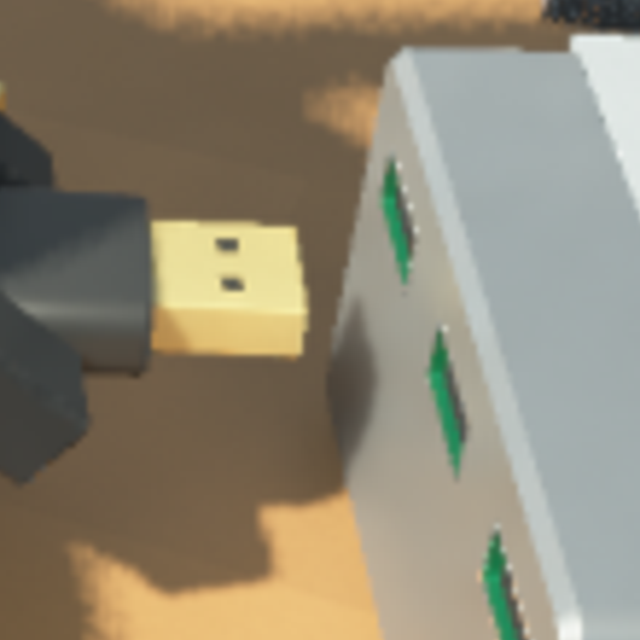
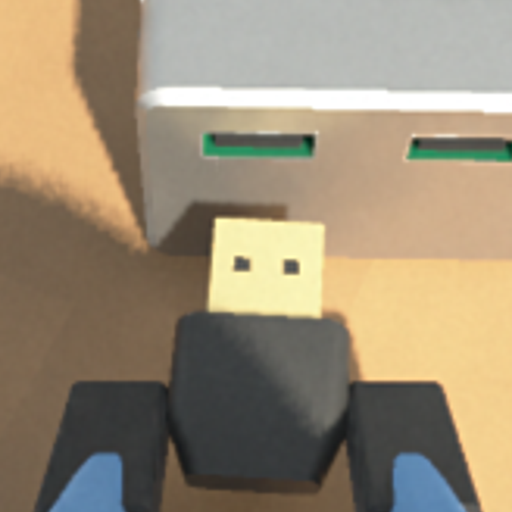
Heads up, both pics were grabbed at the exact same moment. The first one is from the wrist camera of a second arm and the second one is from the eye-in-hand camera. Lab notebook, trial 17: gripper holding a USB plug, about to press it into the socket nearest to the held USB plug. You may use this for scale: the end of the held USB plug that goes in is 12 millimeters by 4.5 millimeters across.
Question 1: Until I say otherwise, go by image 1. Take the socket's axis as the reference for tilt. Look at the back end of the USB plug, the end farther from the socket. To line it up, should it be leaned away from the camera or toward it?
Toward it
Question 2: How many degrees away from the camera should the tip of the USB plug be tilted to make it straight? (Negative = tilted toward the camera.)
4°
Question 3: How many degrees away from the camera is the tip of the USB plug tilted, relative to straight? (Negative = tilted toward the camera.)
-4°
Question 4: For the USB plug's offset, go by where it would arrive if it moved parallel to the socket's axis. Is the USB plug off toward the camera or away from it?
away
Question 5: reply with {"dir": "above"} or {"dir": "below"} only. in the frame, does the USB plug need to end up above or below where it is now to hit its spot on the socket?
{"dir": "above"}
